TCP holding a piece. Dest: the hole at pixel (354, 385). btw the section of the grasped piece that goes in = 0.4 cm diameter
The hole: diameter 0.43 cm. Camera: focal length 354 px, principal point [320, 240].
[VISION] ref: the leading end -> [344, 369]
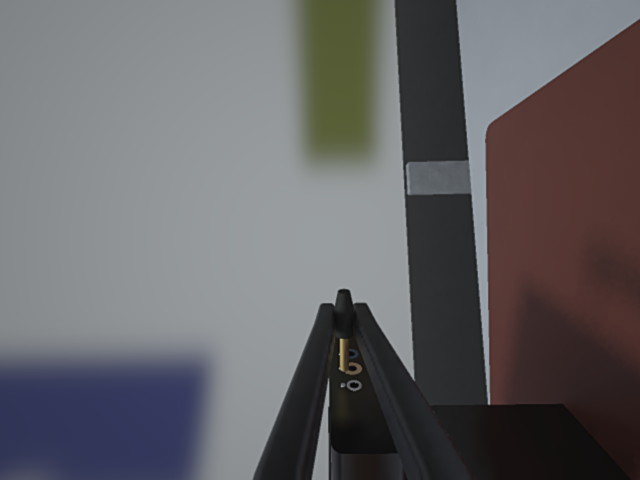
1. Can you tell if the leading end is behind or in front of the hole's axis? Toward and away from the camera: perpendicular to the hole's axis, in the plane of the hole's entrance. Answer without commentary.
Behind

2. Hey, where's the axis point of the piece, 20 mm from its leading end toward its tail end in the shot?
[344, 330]

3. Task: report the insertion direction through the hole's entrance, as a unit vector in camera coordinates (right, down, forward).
[0.03, 0.96, 0.27]

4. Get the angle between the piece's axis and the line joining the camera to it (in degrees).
53.9

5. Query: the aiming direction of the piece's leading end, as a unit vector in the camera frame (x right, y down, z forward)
[0.03, 0.96, 0.27]

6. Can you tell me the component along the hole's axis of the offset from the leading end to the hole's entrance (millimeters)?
5.1

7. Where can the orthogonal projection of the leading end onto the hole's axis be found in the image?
[354, 375]

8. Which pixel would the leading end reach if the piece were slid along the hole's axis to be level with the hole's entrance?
[344, 379]

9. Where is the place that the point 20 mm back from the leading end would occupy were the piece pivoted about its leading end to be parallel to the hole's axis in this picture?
[344, 329]

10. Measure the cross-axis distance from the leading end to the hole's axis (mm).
5.7
